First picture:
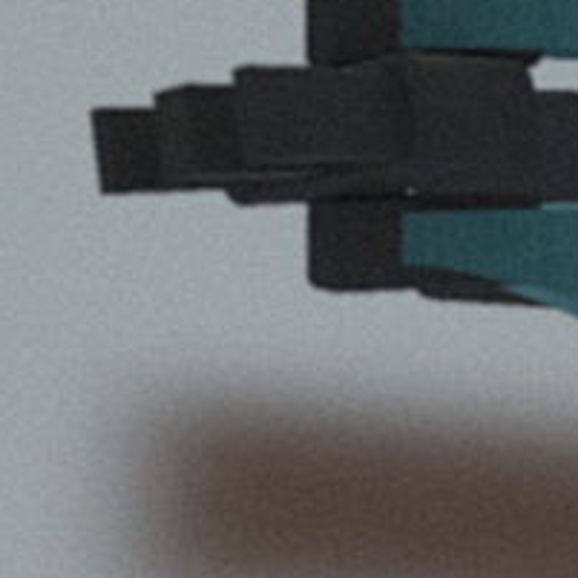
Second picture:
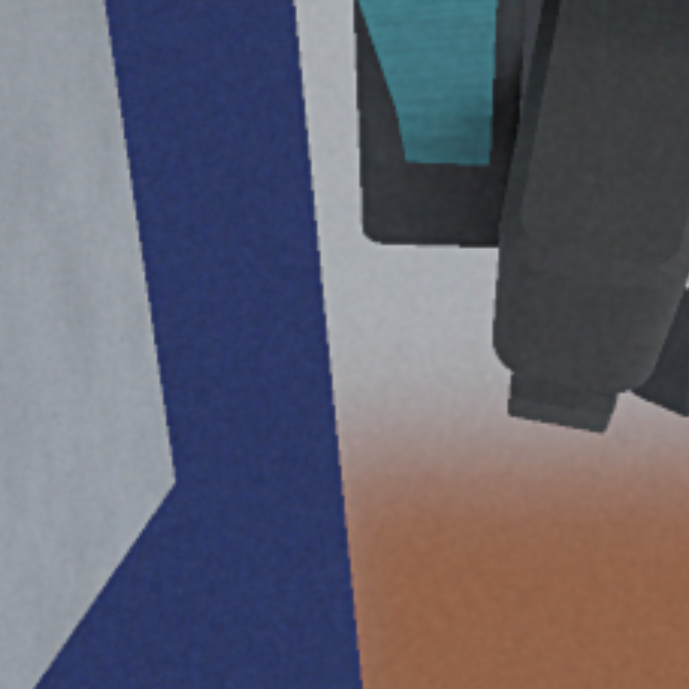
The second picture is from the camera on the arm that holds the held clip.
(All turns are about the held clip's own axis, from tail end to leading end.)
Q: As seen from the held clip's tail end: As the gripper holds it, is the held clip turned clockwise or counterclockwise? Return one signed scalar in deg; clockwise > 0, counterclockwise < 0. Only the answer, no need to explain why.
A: 9
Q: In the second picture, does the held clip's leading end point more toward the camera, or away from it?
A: Away
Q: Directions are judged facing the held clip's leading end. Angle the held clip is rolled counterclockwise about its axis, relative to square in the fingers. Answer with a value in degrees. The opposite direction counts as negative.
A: 9
